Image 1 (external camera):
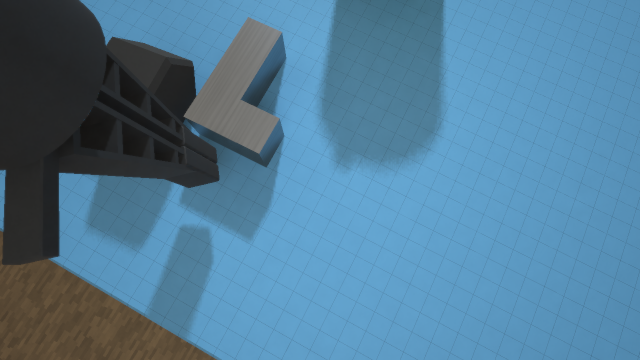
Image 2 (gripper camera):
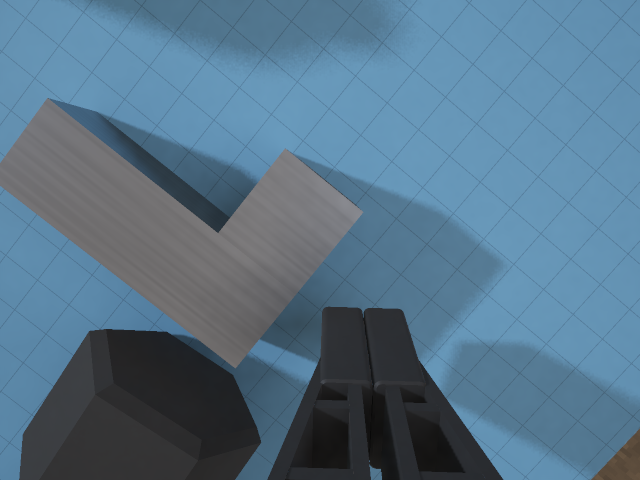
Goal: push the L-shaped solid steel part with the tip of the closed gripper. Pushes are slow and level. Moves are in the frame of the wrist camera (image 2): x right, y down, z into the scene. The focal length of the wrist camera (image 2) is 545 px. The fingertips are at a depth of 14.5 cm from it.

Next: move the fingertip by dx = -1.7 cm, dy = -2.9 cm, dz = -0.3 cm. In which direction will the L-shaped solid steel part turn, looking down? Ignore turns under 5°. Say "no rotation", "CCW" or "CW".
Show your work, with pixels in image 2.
The push goes from [361, 343] to [296, 233].
In image 2, it goes mostly up.
The center of mass is at [195, 227]. Projected to the push's height, it's at [185, 231].
The push's line passes right of the center of mass.
Pushing up, right of the center of mass, turns it counterclockwise.
Answer: CCW
